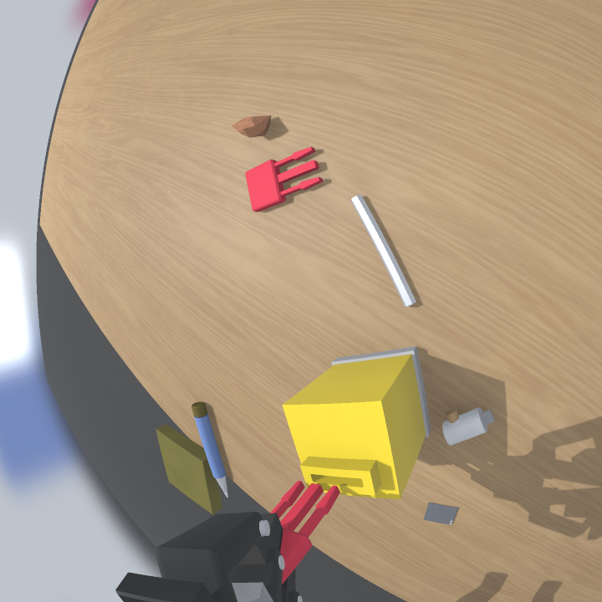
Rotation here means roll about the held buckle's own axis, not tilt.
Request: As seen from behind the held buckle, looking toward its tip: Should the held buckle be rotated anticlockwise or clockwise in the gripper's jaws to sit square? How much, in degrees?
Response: 4° clockwise
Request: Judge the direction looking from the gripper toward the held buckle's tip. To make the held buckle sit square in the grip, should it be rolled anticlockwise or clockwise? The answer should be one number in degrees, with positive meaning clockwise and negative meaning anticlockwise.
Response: 4
